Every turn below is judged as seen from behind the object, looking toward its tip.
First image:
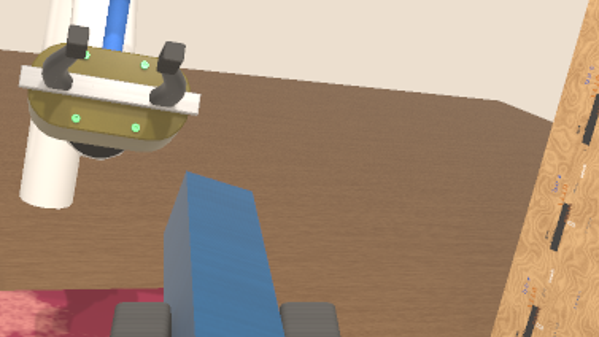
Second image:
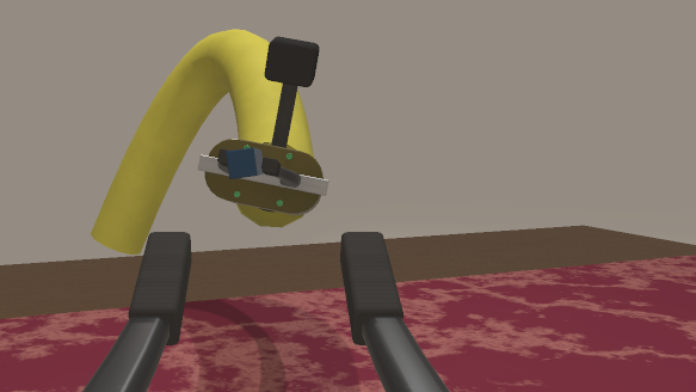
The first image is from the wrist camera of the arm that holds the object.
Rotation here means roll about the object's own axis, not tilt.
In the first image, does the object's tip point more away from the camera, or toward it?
away

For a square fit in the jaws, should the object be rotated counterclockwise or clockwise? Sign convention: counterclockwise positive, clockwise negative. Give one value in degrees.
19

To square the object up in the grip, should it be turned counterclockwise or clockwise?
counterclockwise
